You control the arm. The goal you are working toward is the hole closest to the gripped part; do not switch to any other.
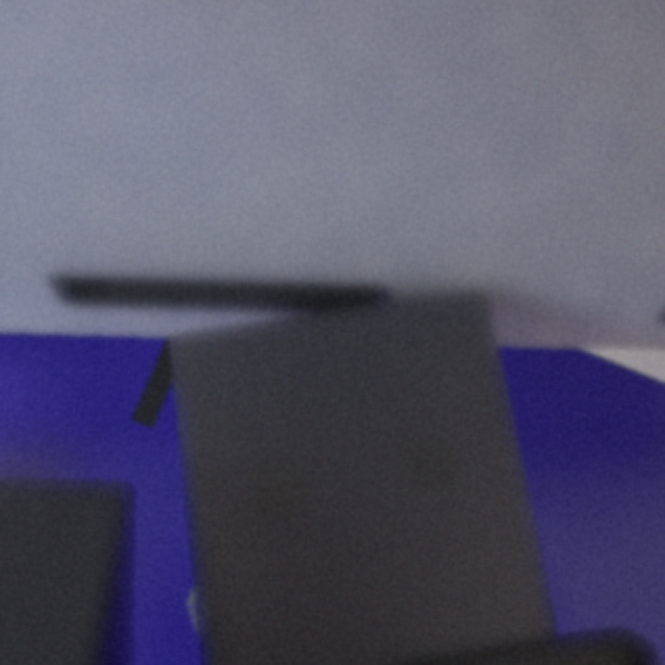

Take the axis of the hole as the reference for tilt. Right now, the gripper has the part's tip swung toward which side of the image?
Left
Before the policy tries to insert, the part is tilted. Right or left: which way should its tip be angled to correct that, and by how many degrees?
Right, 10.1 degrees
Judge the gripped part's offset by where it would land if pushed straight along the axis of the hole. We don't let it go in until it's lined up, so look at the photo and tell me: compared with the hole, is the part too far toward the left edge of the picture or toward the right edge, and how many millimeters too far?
Toward the right edge, 4.2 mm
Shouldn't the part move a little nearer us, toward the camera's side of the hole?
No
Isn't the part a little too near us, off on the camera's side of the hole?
Yes
